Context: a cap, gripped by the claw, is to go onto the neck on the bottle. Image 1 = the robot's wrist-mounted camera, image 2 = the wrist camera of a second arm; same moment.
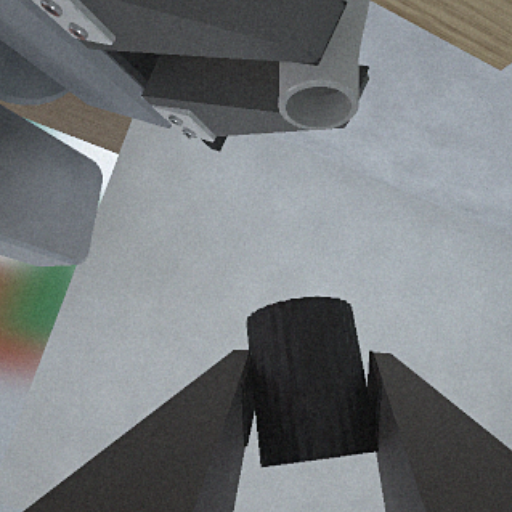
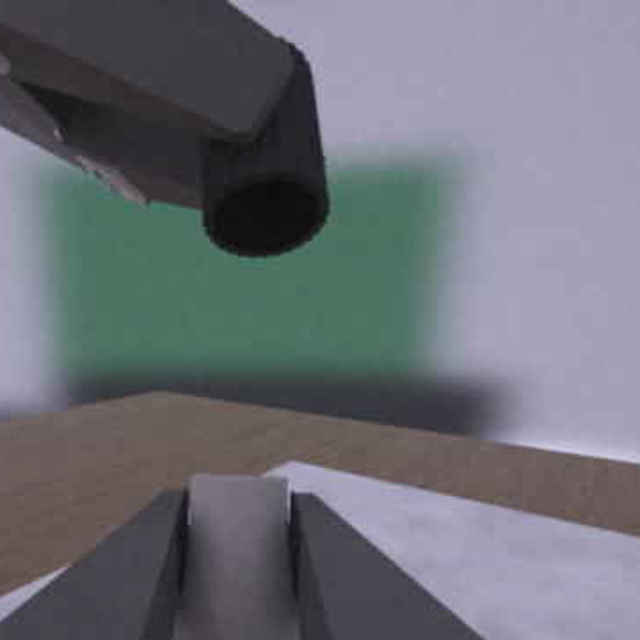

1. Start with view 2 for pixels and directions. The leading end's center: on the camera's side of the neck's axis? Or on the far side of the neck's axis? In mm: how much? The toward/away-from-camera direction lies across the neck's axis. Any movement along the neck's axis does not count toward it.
Camera's side, 5.5 mm

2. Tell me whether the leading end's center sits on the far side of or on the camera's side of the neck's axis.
Camera's side

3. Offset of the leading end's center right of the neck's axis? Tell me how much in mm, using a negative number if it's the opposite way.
4.2

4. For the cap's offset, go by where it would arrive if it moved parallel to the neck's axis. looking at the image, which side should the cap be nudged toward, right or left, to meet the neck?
left

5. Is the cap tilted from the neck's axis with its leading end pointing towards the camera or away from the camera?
Towards

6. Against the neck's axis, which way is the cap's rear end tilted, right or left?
Left

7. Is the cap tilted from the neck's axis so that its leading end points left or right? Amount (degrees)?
Right, 5°
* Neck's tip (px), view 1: (318, 108)
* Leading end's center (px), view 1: (299, 316)
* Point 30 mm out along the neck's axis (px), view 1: (317, 226)
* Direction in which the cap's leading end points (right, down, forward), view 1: [-0.13, -0.93, 0.35]
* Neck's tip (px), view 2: (239, 475)
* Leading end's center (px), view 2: (265, 219)
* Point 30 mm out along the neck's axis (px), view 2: (242, 327)
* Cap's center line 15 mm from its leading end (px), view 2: (259, 156)
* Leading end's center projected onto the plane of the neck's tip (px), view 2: (261, 476)
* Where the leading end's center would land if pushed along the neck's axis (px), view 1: (302, 122)

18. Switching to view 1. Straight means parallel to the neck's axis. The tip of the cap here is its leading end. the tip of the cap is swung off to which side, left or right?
left

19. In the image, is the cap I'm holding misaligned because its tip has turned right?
No
